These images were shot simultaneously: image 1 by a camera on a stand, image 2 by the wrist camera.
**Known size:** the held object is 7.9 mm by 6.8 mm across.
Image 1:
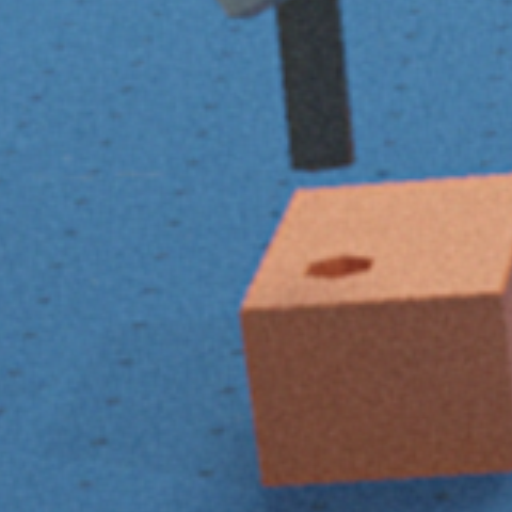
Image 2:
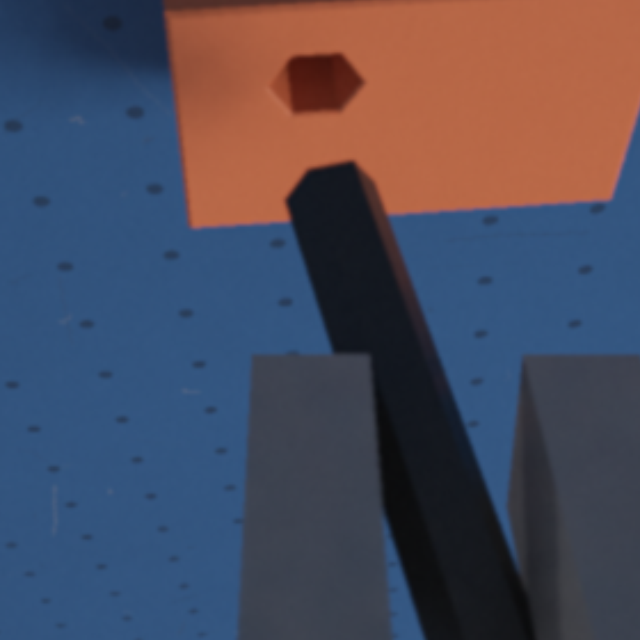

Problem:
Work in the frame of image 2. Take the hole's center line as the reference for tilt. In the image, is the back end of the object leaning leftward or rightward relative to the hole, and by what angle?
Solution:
Rightward, 9.6°
